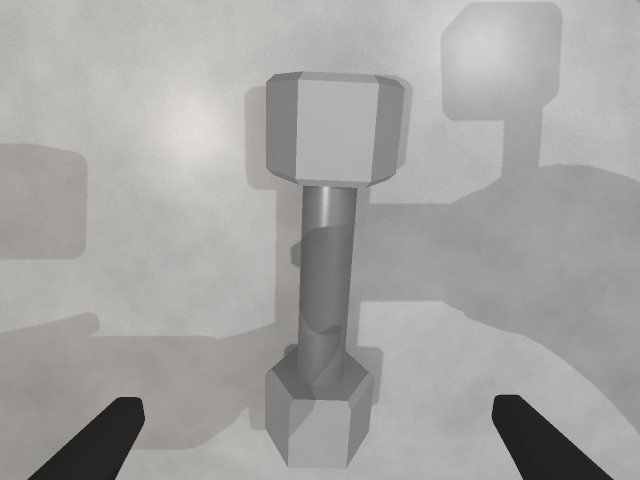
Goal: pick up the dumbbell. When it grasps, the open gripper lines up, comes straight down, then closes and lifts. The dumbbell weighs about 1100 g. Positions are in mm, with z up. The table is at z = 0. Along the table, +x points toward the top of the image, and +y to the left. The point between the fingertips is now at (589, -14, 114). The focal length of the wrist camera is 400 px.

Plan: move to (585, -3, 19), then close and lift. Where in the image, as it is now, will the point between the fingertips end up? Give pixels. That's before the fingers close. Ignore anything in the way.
(296, 277)

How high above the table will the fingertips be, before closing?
19 mm

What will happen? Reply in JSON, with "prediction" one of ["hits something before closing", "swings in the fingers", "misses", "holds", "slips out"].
{"prediction": "holds"}

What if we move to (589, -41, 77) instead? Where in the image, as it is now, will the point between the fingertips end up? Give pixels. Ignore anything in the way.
(397, 333)

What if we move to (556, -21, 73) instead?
(336, 403)

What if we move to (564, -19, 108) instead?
(336, 464)

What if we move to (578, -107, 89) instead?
(601, 381)
